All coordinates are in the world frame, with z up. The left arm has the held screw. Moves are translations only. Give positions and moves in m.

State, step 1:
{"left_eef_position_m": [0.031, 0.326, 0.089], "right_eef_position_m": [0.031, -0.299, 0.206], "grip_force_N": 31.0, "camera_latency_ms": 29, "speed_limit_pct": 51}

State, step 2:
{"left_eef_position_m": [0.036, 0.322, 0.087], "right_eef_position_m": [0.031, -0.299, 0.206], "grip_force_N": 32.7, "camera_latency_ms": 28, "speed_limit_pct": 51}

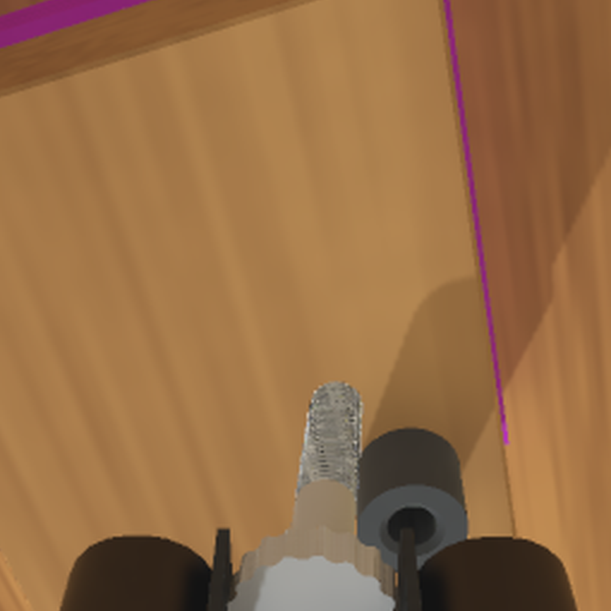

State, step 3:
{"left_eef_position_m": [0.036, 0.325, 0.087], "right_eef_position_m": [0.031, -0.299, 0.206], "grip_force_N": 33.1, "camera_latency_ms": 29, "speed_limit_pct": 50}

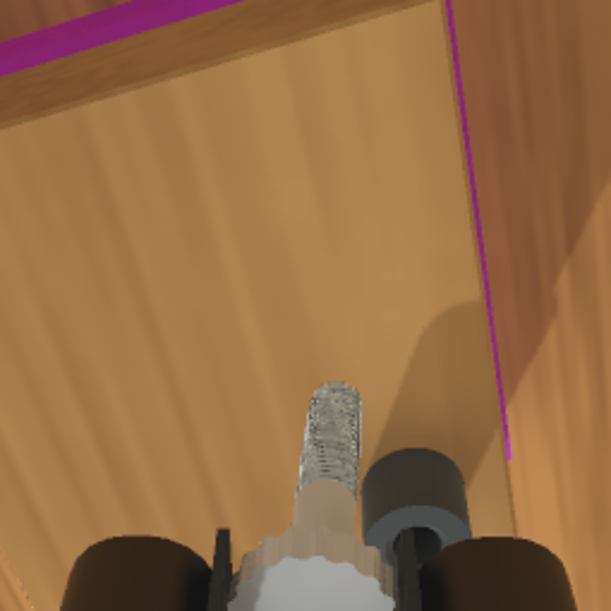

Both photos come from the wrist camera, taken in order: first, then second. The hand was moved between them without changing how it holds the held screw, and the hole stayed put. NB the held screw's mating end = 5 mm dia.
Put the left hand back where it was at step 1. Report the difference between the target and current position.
[-0.005, 0.001, 0.002]
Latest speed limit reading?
50%
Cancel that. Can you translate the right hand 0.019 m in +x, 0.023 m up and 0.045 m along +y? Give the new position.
[0.050, -0.254, 0.229]
